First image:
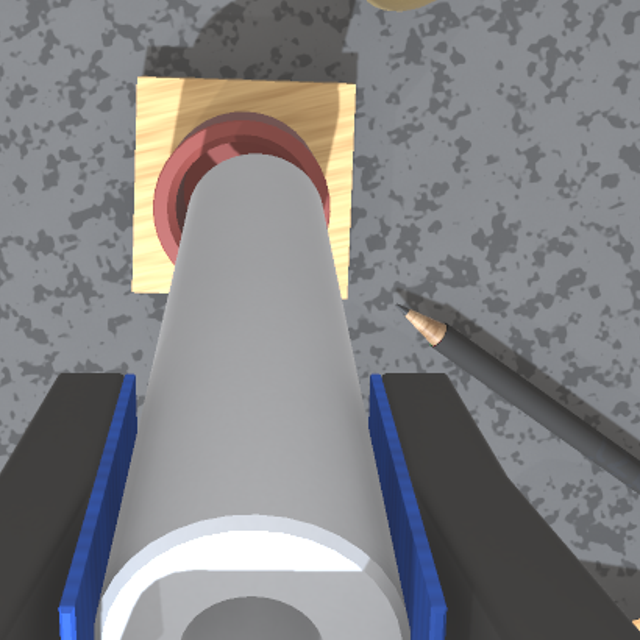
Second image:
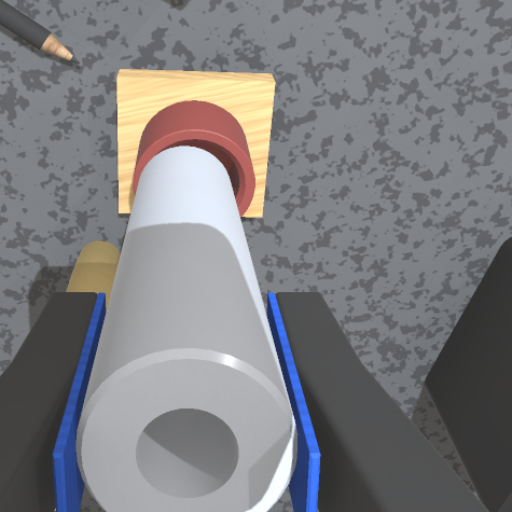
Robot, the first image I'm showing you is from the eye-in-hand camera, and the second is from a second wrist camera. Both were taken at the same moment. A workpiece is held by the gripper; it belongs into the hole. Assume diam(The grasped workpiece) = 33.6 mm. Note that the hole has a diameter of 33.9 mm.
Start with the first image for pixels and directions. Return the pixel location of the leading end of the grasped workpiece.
(255, 218)
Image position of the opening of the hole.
(241, 208)
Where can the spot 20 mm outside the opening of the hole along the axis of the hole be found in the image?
(240, 226)
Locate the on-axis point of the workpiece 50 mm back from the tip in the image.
(254, 324)
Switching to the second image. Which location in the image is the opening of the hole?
(194, 185)
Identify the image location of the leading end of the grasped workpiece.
(184, 191)
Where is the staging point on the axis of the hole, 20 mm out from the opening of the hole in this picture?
(195, 215)
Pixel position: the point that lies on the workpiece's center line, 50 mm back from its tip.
(185, 254)
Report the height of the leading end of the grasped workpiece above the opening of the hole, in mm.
6.1 mm
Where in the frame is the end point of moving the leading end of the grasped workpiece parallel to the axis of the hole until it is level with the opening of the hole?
(184, 182)
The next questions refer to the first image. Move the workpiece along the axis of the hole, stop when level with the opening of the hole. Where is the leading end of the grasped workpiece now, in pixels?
(255, 213)
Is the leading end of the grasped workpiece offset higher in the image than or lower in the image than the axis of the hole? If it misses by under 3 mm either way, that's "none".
none
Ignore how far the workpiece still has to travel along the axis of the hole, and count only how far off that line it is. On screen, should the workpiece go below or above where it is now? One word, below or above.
above
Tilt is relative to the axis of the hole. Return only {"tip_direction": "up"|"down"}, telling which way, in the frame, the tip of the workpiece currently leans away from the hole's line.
{"tip_direction": "up"}
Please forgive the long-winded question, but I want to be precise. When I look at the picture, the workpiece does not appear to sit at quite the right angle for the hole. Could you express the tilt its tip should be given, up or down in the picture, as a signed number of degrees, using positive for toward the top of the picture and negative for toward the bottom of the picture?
-11°
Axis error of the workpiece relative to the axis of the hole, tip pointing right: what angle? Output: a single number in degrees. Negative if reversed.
0
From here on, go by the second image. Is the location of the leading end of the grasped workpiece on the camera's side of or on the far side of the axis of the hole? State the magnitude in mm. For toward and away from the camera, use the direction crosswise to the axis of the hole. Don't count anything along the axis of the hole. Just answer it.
Camera's side, 1.2 mm
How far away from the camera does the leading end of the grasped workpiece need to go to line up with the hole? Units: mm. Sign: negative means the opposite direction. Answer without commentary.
1.2
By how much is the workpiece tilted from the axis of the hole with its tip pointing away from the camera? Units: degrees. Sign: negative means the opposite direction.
11
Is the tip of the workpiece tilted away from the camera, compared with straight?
Yes
